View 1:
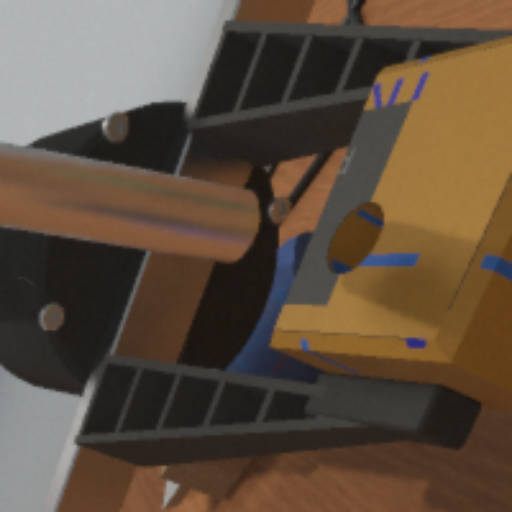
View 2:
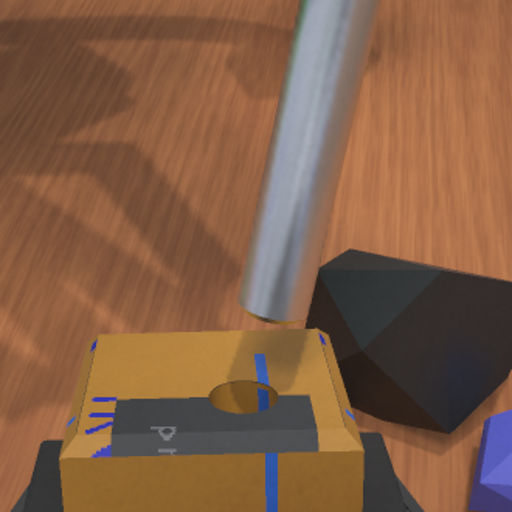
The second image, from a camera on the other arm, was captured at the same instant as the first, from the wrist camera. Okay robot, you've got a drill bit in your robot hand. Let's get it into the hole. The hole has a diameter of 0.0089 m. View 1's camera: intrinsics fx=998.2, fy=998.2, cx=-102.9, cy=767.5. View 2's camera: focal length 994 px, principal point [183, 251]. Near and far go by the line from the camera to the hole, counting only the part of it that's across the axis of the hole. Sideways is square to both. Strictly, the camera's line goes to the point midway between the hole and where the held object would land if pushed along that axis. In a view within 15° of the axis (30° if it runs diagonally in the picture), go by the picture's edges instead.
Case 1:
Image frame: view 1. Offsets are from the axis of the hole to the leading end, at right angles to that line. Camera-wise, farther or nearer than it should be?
Farther

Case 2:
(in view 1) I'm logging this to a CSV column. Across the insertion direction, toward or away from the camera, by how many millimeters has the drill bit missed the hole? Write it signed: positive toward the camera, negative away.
-3.9

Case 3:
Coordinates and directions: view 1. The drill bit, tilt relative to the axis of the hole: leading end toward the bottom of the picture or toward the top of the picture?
Up

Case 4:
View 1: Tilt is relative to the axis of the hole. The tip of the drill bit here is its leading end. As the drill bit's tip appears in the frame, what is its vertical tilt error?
Tip tilted up

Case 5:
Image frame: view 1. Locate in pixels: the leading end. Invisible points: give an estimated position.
[242, 227]

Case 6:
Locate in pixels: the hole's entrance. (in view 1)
[354, 238]

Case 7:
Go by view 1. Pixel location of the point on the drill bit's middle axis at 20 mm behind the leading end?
[108, 204]

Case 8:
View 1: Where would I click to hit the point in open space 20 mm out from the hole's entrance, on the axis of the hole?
[238, 177]

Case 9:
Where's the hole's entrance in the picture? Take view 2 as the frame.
[243, 396]

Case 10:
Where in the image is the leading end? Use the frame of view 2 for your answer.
[271, 312]

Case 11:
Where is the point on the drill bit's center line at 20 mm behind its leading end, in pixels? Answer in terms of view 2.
[307, 148]

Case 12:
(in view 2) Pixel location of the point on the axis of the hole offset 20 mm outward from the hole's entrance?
[240, 248]

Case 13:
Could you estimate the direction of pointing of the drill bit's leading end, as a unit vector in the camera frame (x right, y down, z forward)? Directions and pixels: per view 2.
[-0.17, 0.93, 0.32]

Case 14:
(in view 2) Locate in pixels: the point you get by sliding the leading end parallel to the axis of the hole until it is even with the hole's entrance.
[271, 414]

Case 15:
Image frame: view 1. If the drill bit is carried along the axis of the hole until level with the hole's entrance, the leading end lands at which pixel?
[317, 265]
